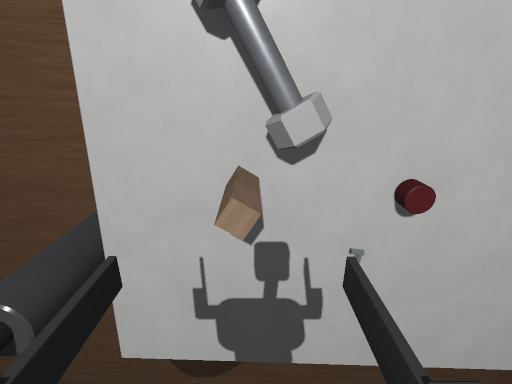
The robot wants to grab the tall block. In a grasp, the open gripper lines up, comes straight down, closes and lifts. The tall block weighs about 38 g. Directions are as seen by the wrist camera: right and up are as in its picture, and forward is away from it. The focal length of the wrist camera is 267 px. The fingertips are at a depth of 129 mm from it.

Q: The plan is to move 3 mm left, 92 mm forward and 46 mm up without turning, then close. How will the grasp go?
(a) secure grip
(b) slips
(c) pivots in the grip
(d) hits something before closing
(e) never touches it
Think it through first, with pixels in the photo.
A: Open fingertips: (172, 181) and (303, 182)
Their height above the table: 65 mm
Way in: clear.
The fingers overlap it by 28 mm from their tips.
They meet a corner or a slope.
That's too steep for friction to hold.
Answer: b

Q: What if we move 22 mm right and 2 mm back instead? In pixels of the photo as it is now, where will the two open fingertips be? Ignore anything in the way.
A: (164, 271) and (389, 271)

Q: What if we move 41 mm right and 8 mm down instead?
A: (205, 288) and (427, 288)

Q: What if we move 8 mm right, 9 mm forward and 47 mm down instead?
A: (144, 357) and (353, 356)

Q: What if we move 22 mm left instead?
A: (75, 270) and (299, 270)

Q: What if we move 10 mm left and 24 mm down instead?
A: (100, 320) and (323, 320)

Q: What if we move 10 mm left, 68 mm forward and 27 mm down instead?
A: (153, 279) and (299, 279)

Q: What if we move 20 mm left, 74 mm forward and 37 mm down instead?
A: (143, 290) and (285, 290)
